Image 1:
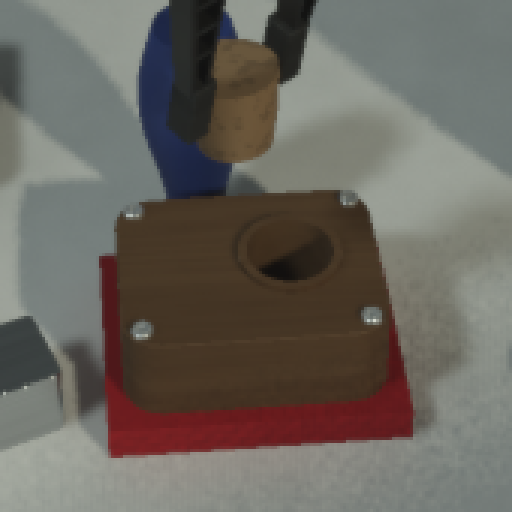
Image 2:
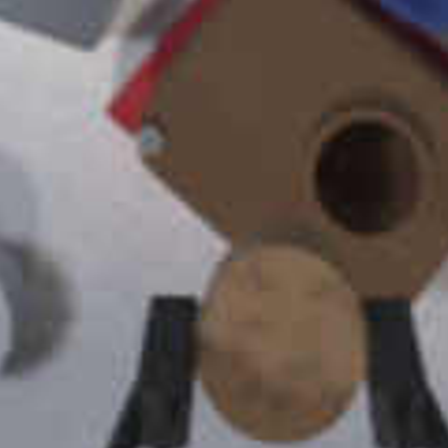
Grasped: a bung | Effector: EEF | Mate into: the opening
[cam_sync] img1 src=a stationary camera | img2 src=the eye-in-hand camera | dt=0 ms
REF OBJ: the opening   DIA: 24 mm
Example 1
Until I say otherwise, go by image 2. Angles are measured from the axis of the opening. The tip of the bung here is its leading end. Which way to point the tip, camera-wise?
Toward the camera.

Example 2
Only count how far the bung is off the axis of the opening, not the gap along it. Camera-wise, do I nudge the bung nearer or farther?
farther
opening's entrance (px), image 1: x=290, y=249
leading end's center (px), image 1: x=235, y=137
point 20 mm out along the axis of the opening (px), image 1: x=290, y=195
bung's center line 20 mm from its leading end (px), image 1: x=229, y=75
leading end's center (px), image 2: x=281, y=283
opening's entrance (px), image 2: x=367, y=177
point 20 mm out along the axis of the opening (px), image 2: x=378, y=213
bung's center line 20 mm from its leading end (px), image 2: x=280, y=336
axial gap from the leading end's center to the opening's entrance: 52 mm
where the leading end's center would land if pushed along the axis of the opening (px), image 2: x=277, y=173
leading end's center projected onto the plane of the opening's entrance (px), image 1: x=236, y=285

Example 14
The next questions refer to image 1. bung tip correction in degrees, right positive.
-4

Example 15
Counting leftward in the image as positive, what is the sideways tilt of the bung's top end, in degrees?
4°
